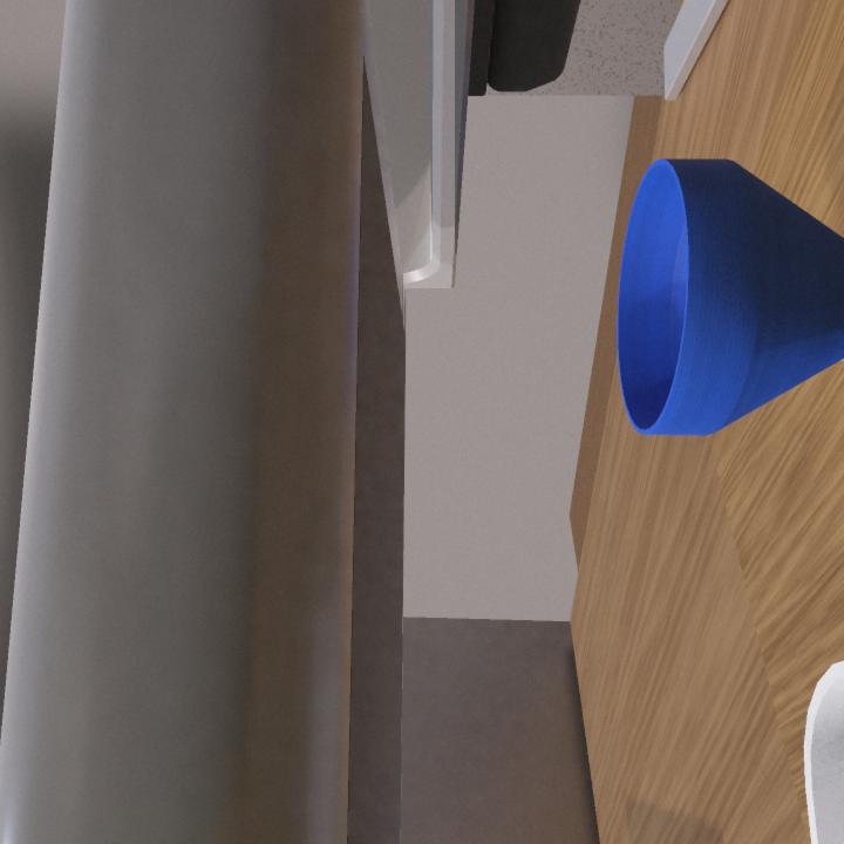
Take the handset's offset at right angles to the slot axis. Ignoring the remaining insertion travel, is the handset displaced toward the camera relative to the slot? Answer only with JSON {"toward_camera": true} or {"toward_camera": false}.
{"toward_camera": true}
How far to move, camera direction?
10.8 mm away from the camera.
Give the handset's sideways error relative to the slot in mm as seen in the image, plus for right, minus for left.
-2.7 mm
